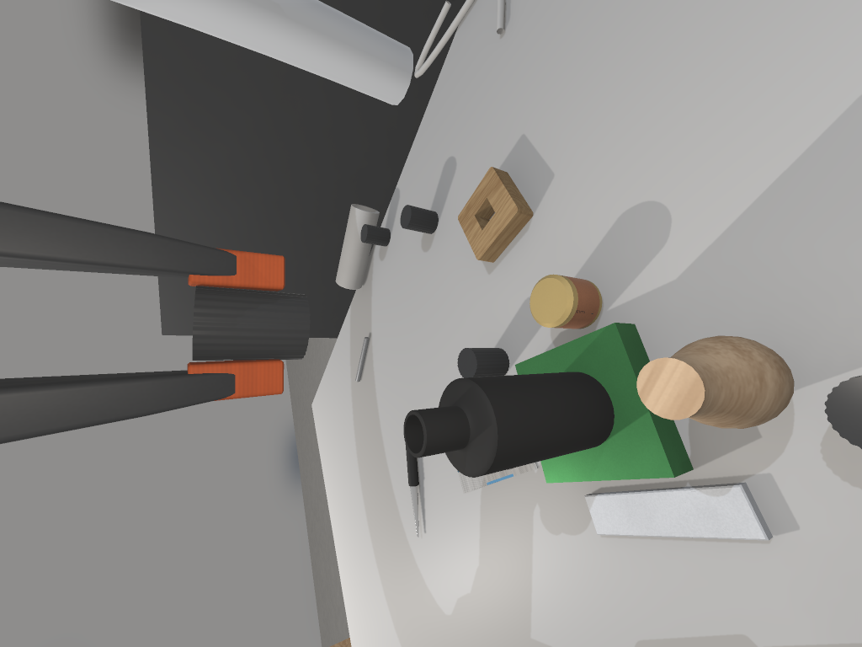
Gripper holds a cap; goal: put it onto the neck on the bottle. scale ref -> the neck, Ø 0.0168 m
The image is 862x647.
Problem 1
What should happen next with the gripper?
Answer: Move the cap 38.7 mm toward the bottom of the picture and 2.4 mm to the near side. Then slide it straight on.
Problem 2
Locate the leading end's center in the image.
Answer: (302, 326)
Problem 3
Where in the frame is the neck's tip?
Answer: (413, 433)
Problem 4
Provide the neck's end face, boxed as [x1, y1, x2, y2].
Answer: [403, 410, 425, 458]
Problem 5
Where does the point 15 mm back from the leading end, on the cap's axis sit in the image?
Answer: (251, 324)
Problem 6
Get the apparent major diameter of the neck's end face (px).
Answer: 48
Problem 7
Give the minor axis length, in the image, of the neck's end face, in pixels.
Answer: 22
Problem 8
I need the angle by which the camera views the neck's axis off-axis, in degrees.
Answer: 61
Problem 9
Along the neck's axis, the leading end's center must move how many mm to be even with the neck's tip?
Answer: 38.9 mm
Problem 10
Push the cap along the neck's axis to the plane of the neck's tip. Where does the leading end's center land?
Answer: (406, 330)
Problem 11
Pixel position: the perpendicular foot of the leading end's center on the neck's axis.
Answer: (303, 450)
